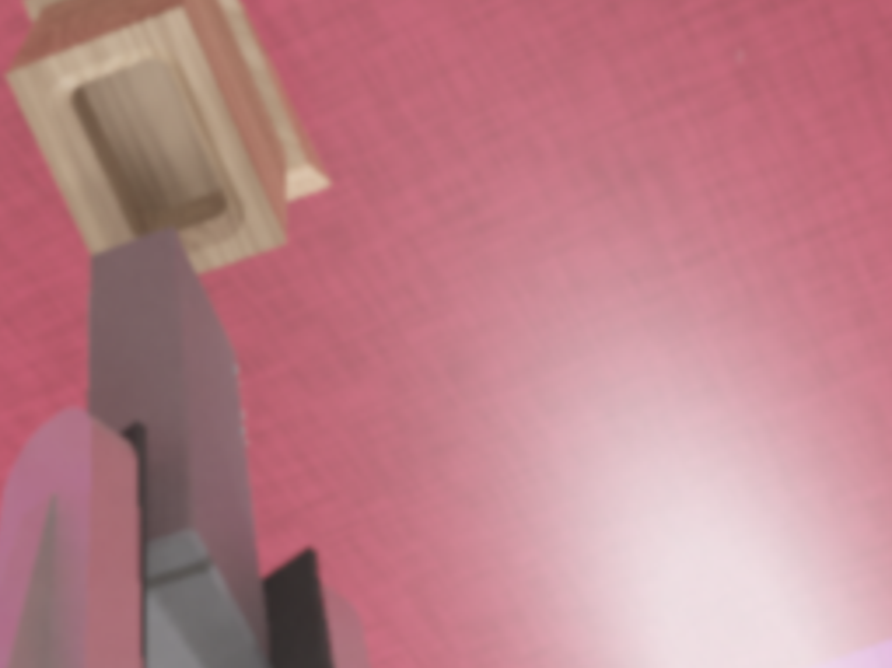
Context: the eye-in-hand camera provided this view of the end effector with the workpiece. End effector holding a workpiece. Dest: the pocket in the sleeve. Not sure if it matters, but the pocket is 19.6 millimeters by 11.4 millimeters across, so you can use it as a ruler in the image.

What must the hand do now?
Swing the workpiece's rear end 9° left and 9° towards the camera, pivoting on its tip. Move the workpiece 4.5 mm left and 7.1 mm towards the camera. Then slide it straight in.
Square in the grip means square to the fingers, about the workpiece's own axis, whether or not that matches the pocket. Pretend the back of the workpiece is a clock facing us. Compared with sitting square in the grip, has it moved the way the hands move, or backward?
It has moved the way the hands move, 23°.
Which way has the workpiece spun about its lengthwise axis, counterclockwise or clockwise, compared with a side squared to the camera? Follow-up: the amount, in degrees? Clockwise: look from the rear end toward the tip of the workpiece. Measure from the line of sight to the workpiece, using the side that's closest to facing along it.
19° counterclockwise
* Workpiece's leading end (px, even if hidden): (163, 303)
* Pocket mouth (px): (147, 159)
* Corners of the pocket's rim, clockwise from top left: (61, 96), (159, 59), (232, 220), (135, 255)
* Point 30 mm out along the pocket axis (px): (111, 308)
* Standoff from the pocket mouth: 15.5 mm
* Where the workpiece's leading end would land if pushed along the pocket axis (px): (176, 227)
